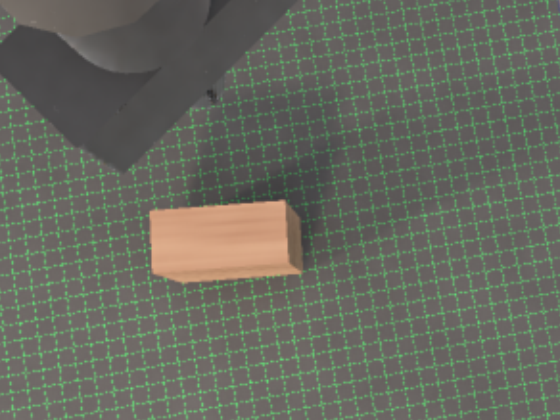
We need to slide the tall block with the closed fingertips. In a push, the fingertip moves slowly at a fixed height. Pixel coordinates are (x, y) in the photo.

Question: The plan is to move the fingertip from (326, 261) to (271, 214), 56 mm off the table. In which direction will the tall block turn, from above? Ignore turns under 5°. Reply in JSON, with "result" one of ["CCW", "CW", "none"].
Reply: {"result": "CCW"}
